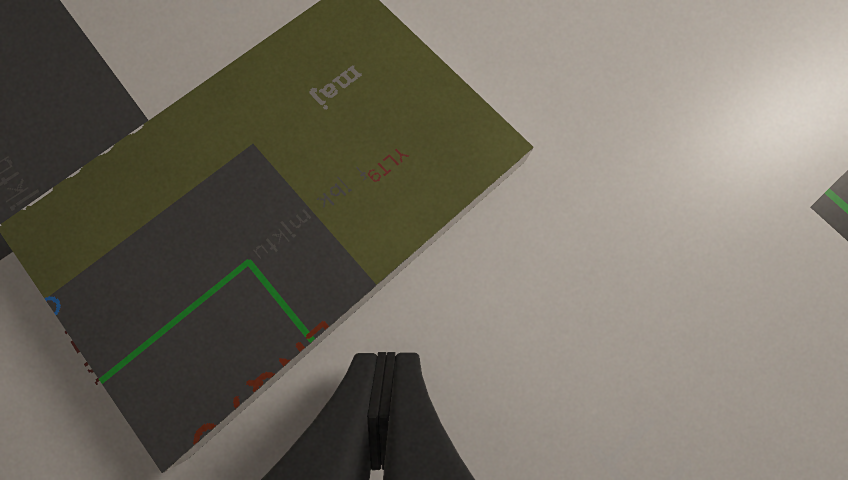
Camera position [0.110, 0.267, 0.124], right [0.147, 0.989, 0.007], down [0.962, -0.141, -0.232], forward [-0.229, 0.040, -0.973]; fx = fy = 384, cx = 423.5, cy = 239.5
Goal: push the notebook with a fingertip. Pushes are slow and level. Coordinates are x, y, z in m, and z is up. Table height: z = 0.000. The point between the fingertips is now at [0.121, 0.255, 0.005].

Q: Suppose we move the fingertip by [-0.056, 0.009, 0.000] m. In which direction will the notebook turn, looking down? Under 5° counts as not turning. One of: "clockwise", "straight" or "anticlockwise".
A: anticlockwise
